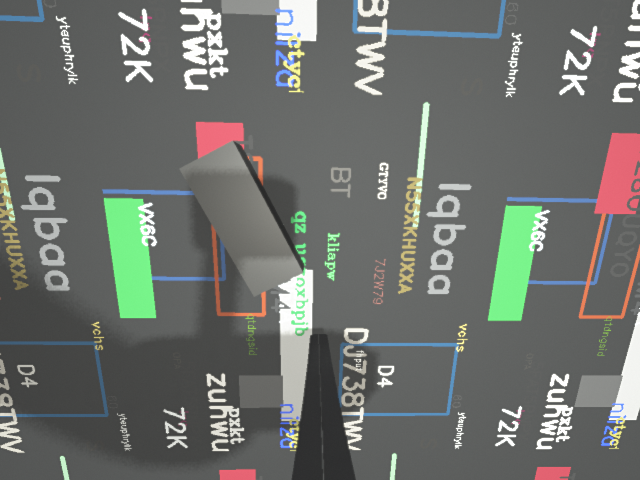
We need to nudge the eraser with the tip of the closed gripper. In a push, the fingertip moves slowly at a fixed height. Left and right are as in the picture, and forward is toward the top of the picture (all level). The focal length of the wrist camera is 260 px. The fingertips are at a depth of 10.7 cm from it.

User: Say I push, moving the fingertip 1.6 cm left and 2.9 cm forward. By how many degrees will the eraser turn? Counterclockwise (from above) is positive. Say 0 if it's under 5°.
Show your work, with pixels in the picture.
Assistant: The push goes from (318, 340) to (278, 272).
In the picture, it goes mostly up.
The center of mass is at (247, 221).
The push's line passes through the center of mass.
Pushing up, through the center of mass, slides it with almost no turn.
Answer: 0
